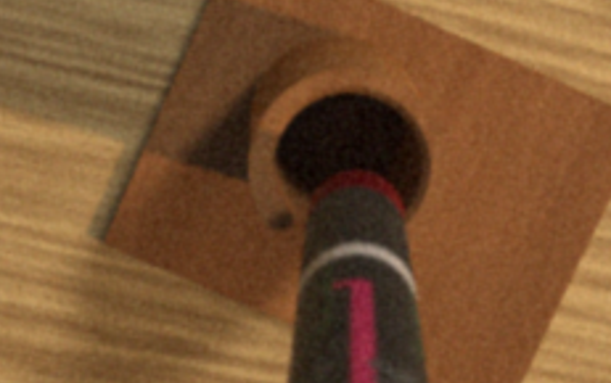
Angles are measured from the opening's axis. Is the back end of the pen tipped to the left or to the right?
left
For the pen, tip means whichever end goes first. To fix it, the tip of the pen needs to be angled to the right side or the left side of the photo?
It needs to be angled to the left side.
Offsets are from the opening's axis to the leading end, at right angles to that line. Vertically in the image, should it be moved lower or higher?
Higher
